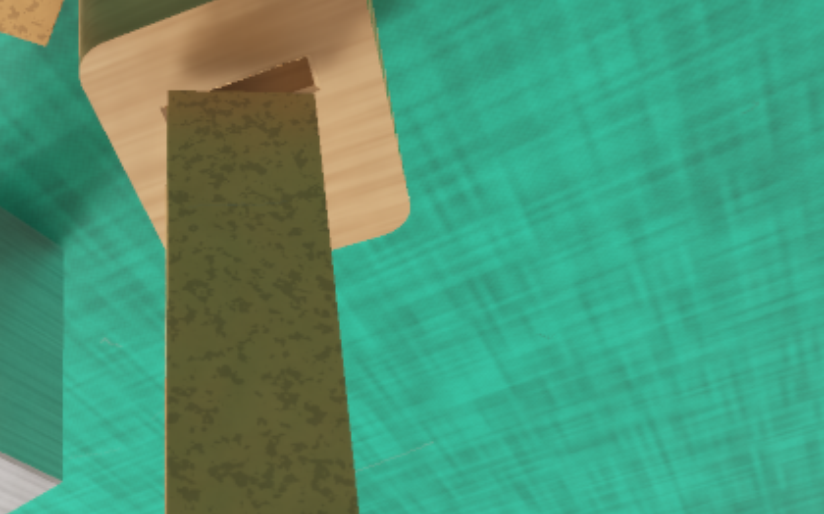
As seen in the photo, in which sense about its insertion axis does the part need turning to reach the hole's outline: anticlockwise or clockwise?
anticlockwise

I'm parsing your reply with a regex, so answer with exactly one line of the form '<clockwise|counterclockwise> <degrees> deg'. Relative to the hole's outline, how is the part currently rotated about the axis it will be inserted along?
clockwise 23 deg

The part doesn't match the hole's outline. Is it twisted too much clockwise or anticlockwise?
clockwise

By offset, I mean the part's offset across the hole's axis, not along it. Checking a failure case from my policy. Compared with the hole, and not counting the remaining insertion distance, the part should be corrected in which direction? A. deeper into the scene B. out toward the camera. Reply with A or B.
A

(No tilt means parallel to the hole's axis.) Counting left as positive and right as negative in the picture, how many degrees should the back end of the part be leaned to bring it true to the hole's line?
-2°

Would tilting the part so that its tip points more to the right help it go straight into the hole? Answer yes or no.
no

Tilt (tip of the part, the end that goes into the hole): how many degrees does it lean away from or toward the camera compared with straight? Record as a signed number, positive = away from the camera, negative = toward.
5°

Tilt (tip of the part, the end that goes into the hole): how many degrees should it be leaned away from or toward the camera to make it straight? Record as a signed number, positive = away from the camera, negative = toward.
-5°
